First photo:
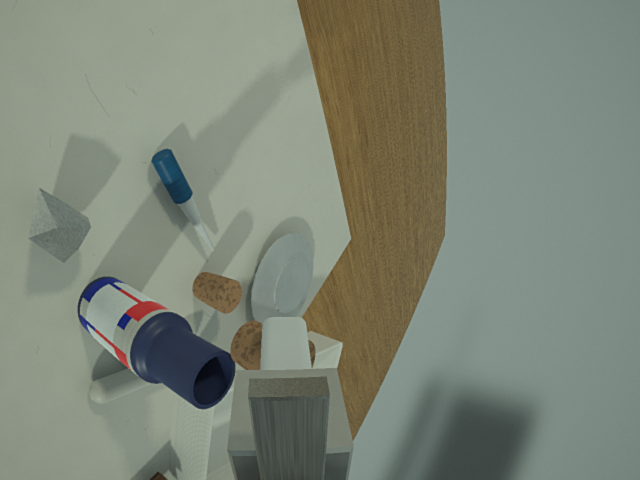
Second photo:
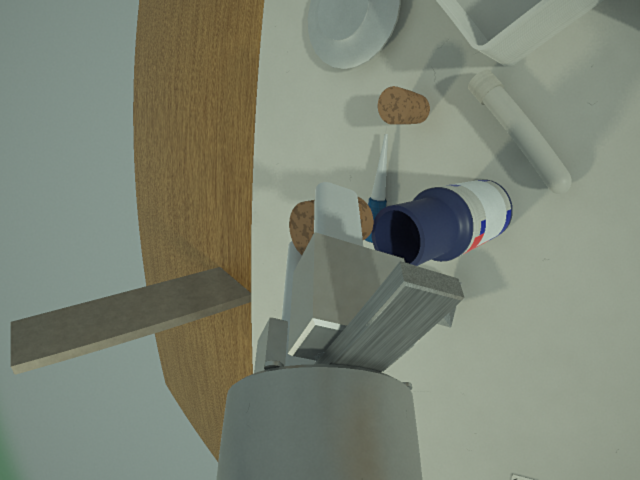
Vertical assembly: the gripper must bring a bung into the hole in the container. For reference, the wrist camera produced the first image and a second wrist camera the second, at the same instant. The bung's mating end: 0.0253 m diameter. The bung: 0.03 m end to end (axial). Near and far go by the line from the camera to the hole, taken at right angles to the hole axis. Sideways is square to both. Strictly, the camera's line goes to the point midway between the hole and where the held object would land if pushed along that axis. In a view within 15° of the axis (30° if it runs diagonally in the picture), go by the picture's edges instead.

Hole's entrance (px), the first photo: [213, 380]
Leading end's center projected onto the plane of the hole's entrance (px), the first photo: [244, 341]
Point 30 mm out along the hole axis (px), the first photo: [265, 410]
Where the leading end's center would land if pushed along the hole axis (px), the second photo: [357, 217]
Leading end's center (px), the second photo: [354, 218]
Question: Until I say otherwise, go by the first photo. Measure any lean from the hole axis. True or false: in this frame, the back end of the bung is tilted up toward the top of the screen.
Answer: False
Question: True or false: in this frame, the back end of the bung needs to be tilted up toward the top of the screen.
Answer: True
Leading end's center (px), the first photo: [247, 342]
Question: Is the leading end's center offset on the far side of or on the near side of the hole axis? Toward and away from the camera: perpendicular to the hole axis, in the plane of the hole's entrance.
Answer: Far side
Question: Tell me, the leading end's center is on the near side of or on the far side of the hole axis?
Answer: Far side
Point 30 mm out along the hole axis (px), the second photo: [351, 253]
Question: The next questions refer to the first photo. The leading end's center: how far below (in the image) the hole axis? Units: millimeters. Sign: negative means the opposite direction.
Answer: -24
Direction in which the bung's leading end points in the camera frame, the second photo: [0.71, -0.23, 0.66]
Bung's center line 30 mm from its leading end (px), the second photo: [309, 232]
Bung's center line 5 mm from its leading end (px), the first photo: [254, 346]
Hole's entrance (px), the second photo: [396, 238]
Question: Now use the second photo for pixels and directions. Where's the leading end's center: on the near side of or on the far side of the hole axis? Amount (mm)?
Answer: Far side, 20 mm
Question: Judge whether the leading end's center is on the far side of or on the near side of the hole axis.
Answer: Far side
